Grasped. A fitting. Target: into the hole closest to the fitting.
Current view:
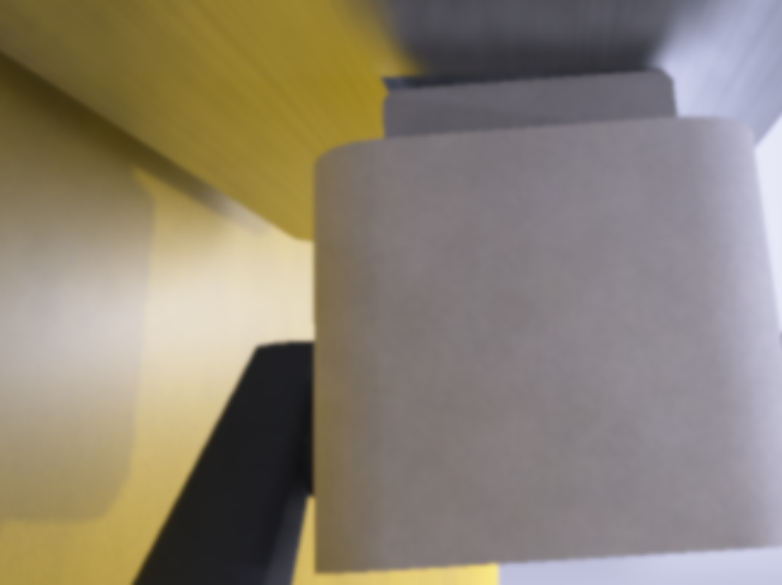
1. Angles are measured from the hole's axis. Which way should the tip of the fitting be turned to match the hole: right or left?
Right

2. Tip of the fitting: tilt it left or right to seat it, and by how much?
Right by 2.7°

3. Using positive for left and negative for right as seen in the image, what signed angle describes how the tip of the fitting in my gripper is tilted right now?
2.7°

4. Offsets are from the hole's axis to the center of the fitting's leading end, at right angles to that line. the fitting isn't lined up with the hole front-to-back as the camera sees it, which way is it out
forward, toward the camera

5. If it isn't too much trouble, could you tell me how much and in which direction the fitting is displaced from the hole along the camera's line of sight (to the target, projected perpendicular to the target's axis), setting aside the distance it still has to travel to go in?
3 mm toward the camera

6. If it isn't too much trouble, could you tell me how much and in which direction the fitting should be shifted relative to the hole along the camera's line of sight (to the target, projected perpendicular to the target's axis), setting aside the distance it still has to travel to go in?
3 mm away from the camera

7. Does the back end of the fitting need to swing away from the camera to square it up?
Yes

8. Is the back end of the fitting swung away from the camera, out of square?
No
